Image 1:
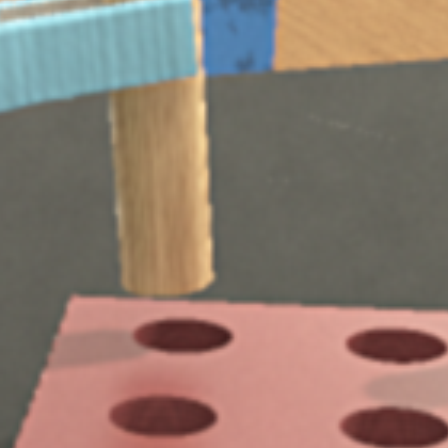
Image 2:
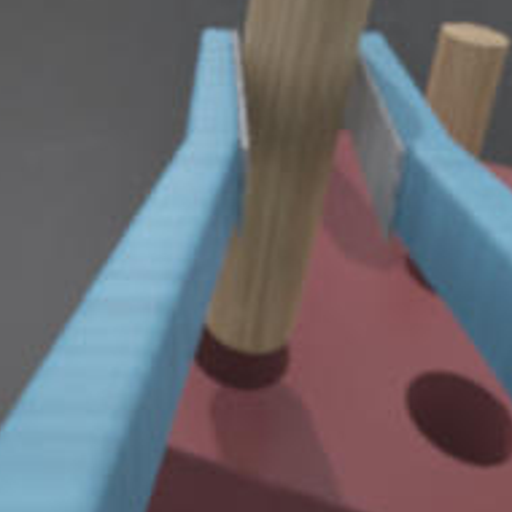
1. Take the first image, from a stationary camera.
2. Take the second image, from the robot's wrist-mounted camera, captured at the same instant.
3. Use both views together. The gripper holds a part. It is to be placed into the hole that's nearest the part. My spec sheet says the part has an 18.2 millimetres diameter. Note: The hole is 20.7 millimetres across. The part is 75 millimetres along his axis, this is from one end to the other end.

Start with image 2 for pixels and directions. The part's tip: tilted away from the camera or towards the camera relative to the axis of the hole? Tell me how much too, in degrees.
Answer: Away, 5°
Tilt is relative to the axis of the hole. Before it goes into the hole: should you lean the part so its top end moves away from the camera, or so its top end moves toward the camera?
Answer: away
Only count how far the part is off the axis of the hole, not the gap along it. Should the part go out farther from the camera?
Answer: Yes
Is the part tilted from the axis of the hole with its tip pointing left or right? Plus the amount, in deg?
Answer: Left, 1°
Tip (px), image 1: (167, 280)
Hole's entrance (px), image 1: (182, 335)
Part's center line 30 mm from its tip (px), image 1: (158, 134)
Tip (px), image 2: (249, 312)
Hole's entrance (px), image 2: (240, 347)
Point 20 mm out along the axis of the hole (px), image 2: (253, 264)
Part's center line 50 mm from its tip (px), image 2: (293, 85)
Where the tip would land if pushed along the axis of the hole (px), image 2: (241, 361)
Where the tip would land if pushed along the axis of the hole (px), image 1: (165, 336)
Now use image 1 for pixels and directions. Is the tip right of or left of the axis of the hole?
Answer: Left
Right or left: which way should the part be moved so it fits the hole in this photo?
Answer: right
